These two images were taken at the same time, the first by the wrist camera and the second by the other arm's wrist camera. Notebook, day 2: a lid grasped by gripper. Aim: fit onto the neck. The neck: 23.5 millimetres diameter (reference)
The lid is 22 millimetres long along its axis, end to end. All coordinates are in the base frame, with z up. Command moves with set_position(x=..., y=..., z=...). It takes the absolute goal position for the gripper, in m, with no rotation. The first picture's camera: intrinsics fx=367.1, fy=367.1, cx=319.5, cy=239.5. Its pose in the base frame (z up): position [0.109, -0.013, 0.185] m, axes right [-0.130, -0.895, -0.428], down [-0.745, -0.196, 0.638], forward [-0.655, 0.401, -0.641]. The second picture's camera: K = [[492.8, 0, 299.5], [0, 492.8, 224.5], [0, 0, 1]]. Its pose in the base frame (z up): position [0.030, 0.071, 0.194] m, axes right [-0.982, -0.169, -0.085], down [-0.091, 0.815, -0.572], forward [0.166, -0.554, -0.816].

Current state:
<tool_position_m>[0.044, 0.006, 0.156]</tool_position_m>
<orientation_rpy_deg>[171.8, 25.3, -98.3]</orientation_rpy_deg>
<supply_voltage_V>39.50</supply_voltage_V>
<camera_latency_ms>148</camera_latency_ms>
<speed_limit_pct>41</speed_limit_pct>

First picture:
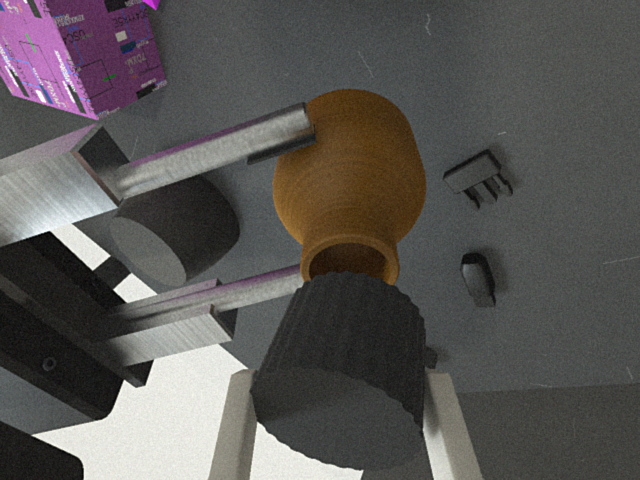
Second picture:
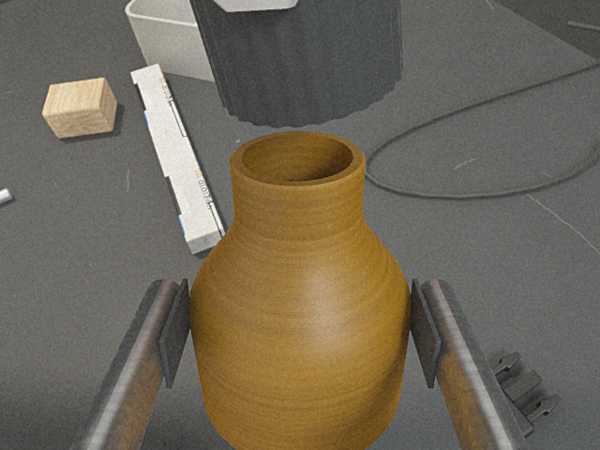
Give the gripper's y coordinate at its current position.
0.006
